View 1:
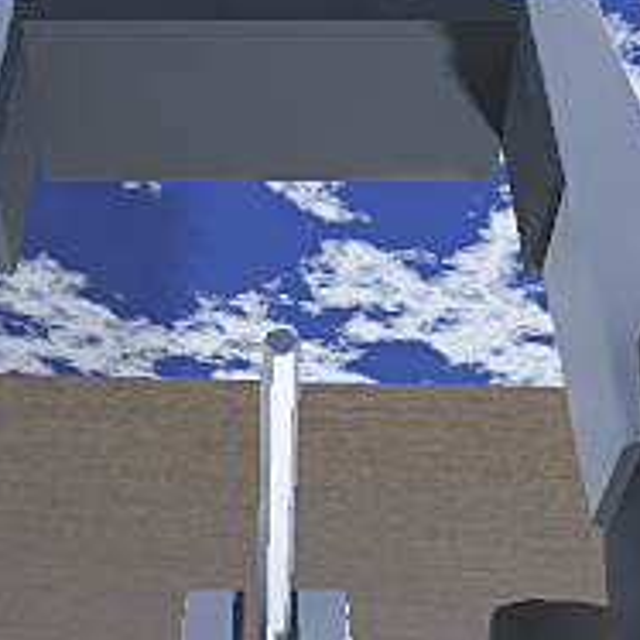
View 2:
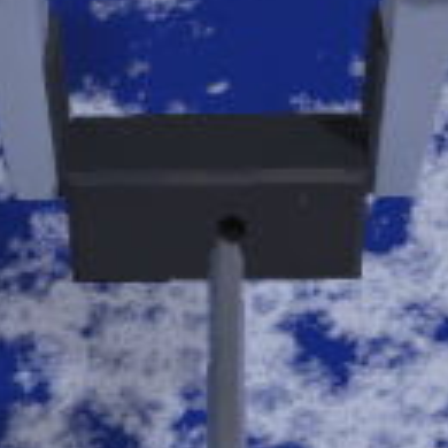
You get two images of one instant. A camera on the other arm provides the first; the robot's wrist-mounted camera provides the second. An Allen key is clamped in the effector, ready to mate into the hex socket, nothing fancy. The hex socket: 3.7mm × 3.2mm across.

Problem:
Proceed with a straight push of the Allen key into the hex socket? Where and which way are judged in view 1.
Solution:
No. Twist the Allen key 22.6° clockwise, as seen from its tail end. Shift the Allen key 0.6 mm right and 6.8 mm away from the camera. Then slide it straight in.
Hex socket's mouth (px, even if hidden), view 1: [290, 134]
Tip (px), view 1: [281, 340]
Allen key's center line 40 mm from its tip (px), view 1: [274, 601]
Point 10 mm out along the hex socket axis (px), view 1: [289, 223]
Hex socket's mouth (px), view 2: [230, 231]
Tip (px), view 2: [226, 255]
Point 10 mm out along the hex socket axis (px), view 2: [232, 276]
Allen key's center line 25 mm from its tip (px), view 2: [226, 401]
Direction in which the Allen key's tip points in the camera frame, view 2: [0.01, -0.69, 0.72]
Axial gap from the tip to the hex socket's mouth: 17.3 mm
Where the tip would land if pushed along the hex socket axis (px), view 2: [224, 176]
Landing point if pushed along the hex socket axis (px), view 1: [282, 189]

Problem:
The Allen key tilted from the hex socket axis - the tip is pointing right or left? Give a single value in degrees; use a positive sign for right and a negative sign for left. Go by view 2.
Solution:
+0.7
